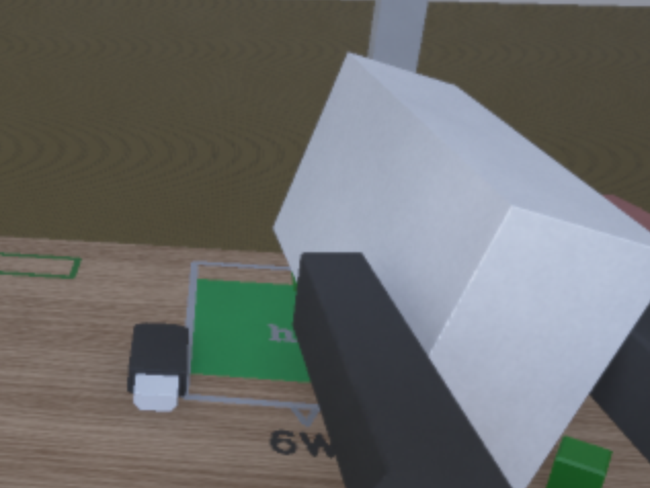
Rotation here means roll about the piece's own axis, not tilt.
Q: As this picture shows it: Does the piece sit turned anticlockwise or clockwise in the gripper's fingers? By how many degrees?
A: clockwise, 17°

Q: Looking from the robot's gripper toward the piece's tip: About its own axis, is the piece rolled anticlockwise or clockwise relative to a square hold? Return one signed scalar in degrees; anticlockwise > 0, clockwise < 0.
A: -17

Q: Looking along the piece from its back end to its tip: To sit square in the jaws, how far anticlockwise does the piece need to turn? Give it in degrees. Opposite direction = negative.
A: +17

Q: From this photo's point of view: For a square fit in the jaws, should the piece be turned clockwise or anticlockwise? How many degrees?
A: anticlockwise, 17°
